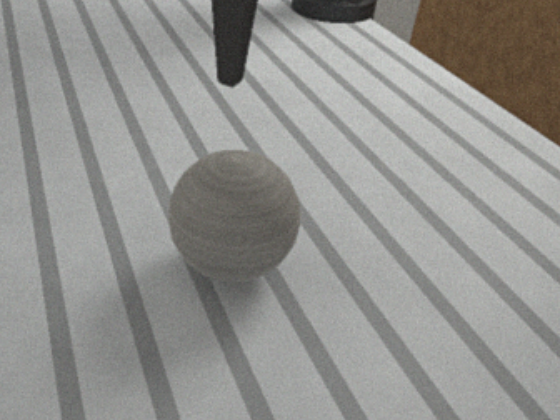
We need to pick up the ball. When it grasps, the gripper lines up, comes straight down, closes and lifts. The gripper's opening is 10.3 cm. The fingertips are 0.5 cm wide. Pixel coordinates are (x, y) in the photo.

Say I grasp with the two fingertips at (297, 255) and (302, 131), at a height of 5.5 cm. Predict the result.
The fingers miss it, and close on air.
